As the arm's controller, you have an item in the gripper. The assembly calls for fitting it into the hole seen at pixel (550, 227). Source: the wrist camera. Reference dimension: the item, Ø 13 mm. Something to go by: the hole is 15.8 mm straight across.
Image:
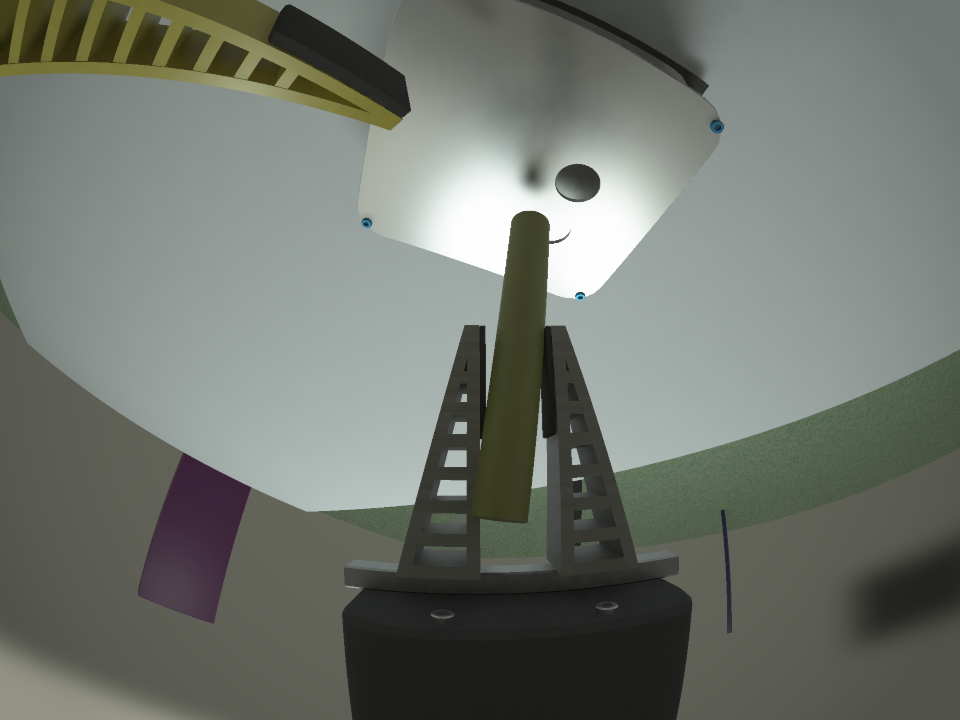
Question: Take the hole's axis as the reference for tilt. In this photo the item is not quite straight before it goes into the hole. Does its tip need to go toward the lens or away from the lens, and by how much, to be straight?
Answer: Away from the lens, 7°
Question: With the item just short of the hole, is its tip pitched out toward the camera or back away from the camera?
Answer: Out toward the camera
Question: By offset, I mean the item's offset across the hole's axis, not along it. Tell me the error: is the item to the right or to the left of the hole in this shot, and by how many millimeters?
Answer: To the left, 7.0 millimeters
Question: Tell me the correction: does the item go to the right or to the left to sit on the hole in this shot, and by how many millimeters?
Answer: To the right, 7.0 millimeters
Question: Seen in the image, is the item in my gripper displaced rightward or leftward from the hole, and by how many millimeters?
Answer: Leftward, 7.0 mm
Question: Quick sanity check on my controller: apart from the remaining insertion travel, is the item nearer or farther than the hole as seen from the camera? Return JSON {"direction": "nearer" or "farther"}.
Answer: {"direction": "nearer"}
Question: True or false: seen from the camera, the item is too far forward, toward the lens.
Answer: True
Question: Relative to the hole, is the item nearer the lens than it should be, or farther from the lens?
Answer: Nearer
